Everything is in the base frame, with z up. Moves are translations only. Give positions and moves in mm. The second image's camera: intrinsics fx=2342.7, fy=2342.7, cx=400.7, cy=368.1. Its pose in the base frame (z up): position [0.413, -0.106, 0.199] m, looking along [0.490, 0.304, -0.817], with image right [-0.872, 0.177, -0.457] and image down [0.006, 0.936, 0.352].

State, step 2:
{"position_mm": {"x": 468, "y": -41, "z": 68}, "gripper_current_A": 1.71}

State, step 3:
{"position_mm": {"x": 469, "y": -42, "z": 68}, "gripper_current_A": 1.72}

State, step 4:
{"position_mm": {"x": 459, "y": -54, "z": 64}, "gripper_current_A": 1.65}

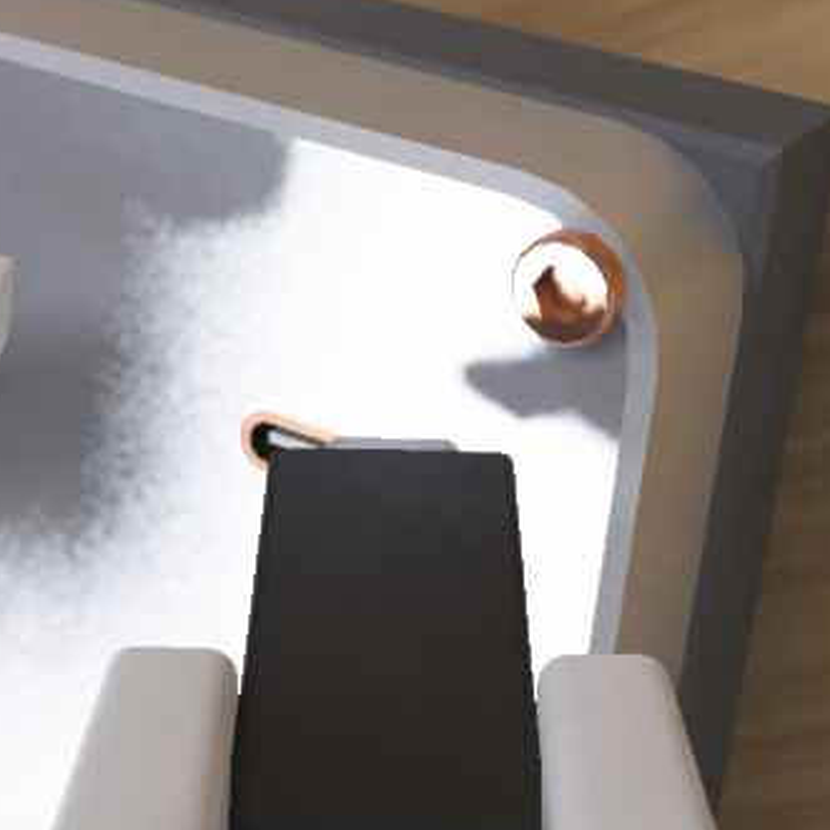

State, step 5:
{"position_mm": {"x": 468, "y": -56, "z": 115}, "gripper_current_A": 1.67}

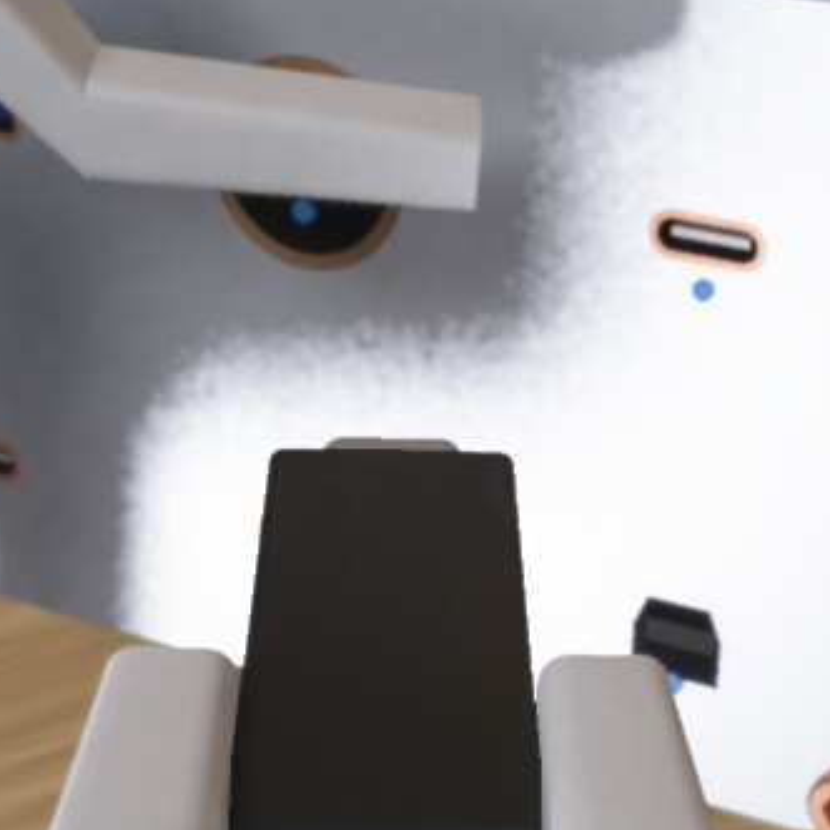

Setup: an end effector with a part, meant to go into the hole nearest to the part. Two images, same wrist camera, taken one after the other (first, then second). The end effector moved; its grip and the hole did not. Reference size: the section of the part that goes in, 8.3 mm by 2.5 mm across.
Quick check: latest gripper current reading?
1.67 A
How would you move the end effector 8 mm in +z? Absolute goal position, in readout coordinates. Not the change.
{"x": 468, "y": -56, "z": 123}
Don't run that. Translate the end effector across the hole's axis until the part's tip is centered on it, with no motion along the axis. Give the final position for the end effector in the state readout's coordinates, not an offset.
{"x": 470, "y": -51, "z": 115}
